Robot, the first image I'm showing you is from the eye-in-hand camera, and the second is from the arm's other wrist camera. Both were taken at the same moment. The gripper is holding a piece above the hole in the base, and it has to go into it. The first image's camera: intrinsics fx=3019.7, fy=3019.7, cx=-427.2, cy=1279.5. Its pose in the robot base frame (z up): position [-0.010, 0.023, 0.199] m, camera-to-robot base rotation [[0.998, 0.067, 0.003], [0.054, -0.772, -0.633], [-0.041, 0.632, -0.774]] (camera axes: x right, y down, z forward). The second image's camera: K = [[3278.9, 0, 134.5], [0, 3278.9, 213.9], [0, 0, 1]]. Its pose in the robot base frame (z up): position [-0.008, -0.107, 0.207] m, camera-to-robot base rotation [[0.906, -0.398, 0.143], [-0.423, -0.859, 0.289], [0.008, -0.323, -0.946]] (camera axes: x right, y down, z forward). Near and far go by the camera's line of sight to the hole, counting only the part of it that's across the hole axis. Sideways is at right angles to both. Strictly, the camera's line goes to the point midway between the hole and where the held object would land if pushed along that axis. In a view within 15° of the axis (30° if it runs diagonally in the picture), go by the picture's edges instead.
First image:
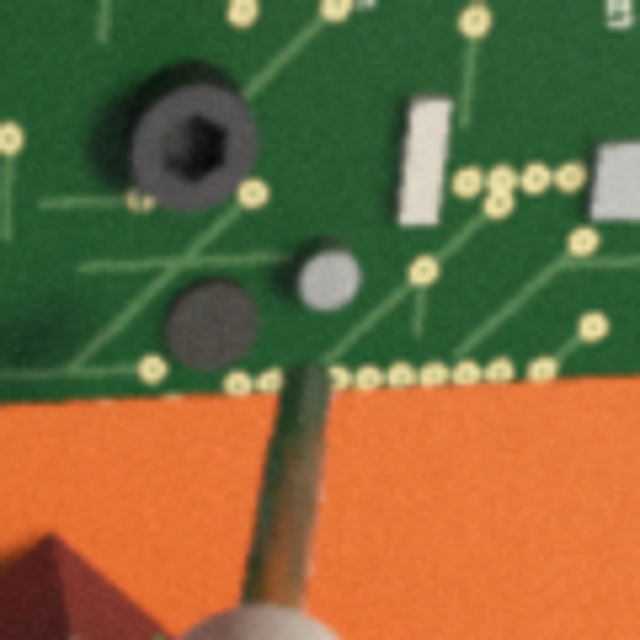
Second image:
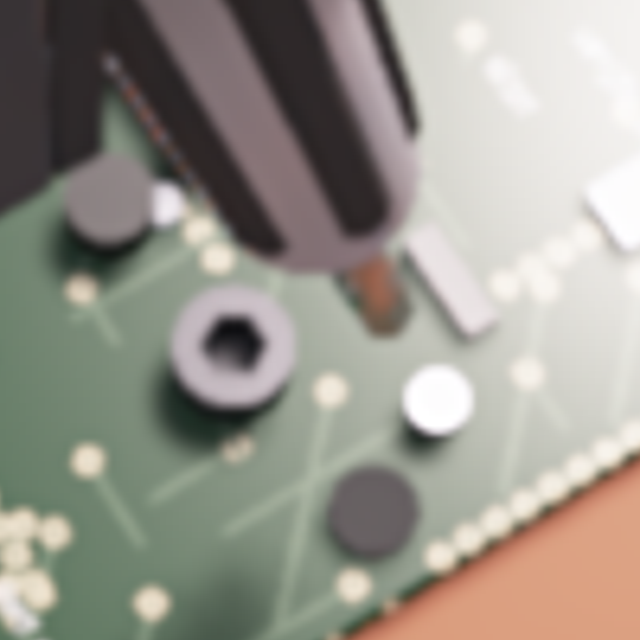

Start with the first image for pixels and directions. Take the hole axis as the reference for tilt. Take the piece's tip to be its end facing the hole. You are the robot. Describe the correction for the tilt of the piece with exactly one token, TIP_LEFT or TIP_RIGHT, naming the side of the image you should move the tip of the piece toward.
TIP_LEFT
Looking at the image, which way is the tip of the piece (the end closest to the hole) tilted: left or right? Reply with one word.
right
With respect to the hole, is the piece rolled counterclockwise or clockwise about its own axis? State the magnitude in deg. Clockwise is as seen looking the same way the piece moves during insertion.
0°
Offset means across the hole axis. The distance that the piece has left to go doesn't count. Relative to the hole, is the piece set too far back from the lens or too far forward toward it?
Too far back from the lens, 10 mm.
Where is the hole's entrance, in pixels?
(194, 149)
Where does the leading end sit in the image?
(306, 386)
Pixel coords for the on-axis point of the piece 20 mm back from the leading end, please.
(285, 517)
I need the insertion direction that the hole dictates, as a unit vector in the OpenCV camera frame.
[0.04, -0.63, 0.77]
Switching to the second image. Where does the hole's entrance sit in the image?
(234, 344)
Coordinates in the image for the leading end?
(385, 312)
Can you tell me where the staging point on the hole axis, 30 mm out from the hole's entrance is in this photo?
(251, 211)
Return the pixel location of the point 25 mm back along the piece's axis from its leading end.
(347, 237)
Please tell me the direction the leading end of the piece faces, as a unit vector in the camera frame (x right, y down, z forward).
[0.16, 0.21, 0.96]
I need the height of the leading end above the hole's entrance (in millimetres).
22 mm
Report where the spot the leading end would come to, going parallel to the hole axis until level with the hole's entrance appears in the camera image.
(360, 403)
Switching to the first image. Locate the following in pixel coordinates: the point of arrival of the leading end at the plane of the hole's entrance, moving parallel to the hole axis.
(261, 263)
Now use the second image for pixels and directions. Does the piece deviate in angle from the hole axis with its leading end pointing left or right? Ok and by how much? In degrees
Right, 8°
